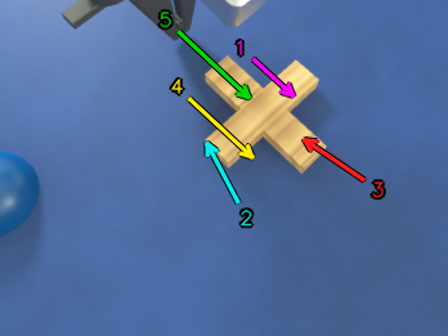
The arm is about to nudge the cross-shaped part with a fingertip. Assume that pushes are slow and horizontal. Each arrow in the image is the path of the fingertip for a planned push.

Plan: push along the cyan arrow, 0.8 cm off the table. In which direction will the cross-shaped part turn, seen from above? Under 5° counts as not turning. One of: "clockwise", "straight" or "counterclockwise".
clockwise
